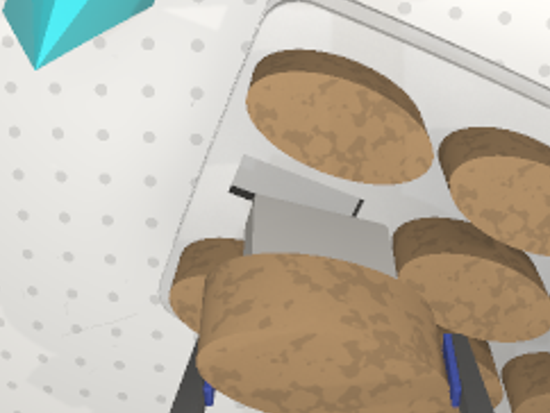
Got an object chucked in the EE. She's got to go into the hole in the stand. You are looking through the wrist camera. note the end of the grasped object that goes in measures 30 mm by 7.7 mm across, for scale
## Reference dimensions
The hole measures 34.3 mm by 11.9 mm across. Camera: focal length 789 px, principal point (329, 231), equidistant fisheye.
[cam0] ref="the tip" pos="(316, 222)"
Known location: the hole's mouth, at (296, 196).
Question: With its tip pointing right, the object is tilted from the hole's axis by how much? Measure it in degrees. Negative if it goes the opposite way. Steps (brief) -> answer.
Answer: Tip at (316, 222)
30 mm back along its center line: (323, 316)
If it were straight, that would be at (316, 296)
The difference has a component of 7.5 px right
At about 5.38 px/mm, that's 7.5 / 5.38 = 1.4 mm
Its tail end leans asin(1.4 / 30) = 3° that way, so its tip points left
Answer: -3
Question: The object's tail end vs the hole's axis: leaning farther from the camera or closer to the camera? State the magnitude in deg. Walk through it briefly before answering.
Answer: If it were straight, the object would be seen about 27° from end-on
It's seen about 36° from end-on
Its tail end leans 36 - 27 = 9° farther from the camera, so its tip points closer to the camera
Answer: farther, 9°
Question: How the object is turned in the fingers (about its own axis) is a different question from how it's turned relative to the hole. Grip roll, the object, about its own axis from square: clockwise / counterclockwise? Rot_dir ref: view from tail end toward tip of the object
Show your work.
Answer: Across its tip, its midline runs from (253, 207) to (377, 237)
Square in the fingers, that would run from (251, 224) to (382, 220)
So it's rolled about 18° clockwise
Answer: clockwise
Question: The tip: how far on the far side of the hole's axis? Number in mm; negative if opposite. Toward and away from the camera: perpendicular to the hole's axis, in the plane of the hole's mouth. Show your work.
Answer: Tip at (316, 222), hole at (296, 196)
Gap along the axis ≈ 36.1 mm
Pushed straight in, it lands at (316, 159)
Its miss has a component of 37.6 px closer to the camera
Scale that way ≈ 3.49 px/mm
Offset = 37.6 / 3.49 = 10.8 mm
Answer: -10.8
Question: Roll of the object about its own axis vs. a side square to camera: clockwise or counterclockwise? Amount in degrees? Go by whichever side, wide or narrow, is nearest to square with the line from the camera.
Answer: clockwise, 21°
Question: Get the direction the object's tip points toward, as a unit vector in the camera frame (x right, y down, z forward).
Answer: [-0.05, -0.60, 0.80]
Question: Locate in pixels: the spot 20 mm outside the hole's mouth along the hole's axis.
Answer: (294, 231)
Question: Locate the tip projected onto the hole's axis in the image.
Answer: (292, 264)
